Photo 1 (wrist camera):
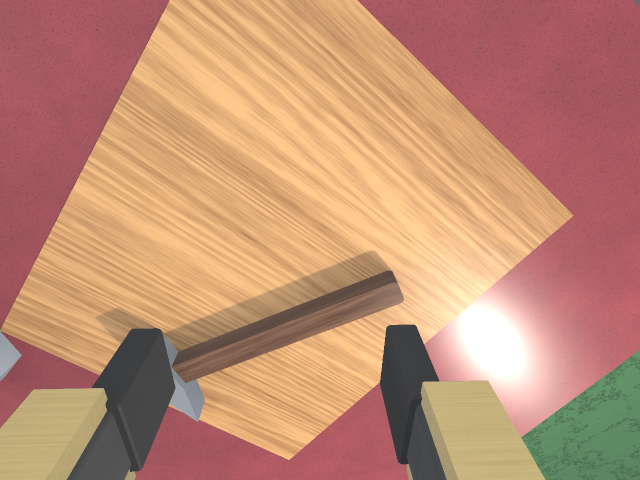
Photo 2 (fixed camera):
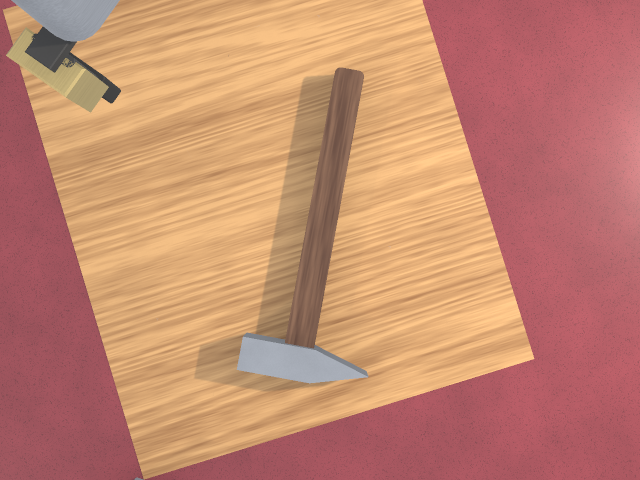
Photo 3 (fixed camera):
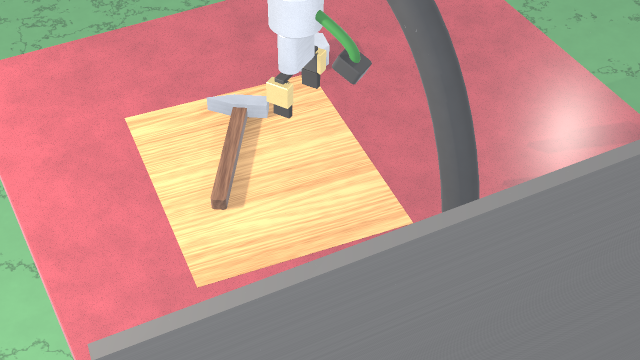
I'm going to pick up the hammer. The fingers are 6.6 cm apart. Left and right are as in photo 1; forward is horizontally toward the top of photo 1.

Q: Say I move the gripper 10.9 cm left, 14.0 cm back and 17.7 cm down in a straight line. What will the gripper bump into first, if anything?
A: The hammer
